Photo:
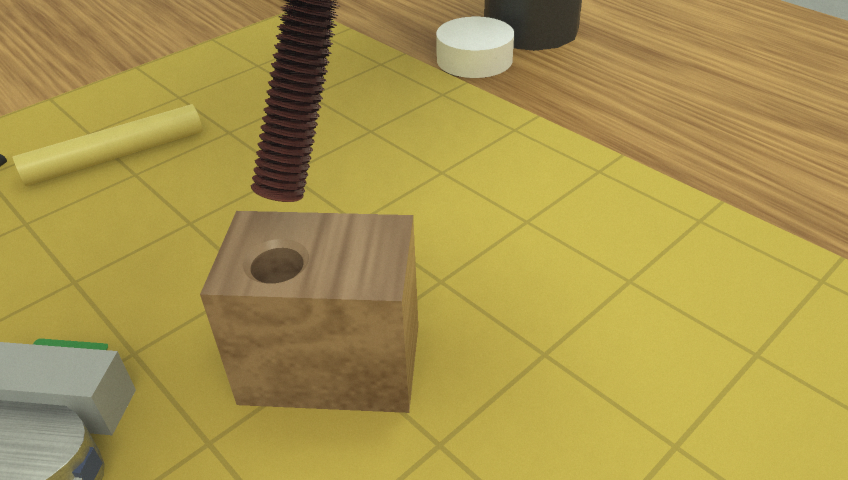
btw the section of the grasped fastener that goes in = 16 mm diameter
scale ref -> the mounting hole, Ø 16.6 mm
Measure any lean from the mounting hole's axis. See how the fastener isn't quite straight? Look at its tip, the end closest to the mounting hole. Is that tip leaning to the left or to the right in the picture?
Left
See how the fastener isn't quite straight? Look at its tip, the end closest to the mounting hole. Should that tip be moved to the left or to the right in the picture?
Right
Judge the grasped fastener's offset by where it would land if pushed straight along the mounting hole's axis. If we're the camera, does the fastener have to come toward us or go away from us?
toward us
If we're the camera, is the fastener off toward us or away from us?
away from us
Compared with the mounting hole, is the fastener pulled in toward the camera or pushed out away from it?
Pushed out
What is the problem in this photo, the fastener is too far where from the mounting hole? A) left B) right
B
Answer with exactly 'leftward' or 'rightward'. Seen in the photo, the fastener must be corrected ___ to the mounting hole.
leftward
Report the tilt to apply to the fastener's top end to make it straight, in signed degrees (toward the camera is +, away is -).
+16.2°
